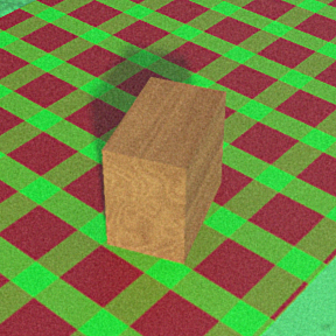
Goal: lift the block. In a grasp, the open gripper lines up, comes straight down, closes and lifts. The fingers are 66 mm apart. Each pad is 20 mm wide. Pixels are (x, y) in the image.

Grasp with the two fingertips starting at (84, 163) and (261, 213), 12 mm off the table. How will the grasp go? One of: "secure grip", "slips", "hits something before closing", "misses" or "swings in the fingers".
secure grip
